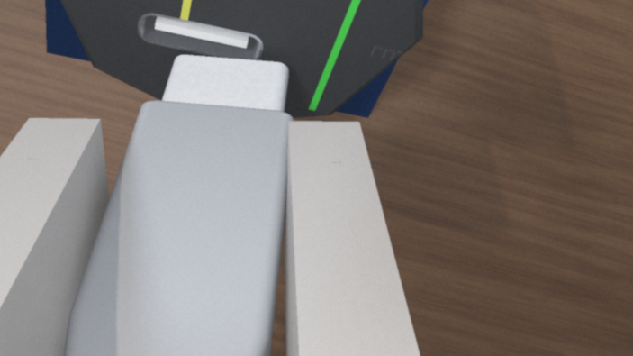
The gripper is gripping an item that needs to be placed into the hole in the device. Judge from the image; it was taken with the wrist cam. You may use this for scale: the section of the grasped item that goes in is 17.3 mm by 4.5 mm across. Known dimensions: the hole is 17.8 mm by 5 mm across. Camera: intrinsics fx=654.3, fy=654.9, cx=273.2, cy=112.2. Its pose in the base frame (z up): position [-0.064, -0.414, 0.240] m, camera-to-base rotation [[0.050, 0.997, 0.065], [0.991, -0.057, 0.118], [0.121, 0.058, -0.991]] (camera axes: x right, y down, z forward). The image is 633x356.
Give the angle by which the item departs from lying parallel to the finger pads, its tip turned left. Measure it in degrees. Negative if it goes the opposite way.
-6
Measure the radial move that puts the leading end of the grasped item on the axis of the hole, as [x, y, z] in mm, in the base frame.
[-3.5, -4.7, 2.2]
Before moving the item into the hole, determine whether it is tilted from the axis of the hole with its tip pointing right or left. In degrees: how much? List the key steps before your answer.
Tip at (231, 68)
30 mm back along its center line: (194, 236)
If it were straight, that would be at (207, 239)
The difference has a component of 13.3 px left
At about 8.4 px/mm, that's 13.3 / 8.4 = 1.6 mm
Its rear end leans asin(1.6 / 30) = 3° that way, so its tip points right
Answer: Right, 3°
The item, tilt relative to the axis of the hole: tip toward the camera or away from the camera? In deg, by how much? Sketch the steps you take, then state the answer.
If it were straight, the item would be seen about 43° from end-on
It's seen about 43° from end-on
Its rear end leans 43 - 43 = 0°
Answer: 0°
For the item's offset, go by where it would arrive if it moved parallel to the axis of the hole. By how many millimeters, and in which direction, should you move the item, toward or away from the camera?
3.3 mm toward the camera
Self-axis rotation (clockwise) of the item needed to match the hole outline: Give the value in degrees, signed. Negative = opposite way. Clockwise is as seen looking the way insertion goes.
13
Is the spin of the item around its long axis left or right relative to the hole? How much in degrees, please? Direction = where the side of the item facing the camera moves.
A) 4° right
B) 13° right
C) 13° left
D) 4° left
C
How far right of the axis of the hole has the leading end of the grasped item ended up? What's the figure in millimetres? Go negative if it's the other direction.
5.3
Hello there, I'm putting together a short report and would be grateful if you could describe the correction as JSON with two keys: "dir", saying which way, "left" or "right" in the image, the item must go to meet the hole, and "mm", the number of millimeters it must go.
{"dir": "left", "mm": 5.3}
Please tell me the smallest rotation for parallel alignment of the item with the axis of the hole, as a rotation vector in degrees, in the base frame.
[-2, 1, 2]
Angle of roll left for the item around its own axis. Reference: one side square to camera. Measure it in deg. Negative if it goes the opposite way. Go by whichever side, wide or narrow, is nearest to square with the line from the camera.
11
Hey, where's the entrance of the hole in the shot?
(200, 38)
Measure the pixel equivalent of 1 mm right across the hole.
6.8
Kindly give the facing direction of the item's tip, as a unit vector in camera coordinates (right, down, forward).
[0.10, -0.71, 0.69]
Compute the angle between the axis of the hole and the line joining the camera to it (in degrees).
41°
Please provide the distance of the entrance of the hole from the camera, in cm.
9.8 cm
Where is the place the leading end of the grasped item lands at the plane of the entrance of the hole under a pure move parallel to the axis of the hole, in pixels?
(232, 61)
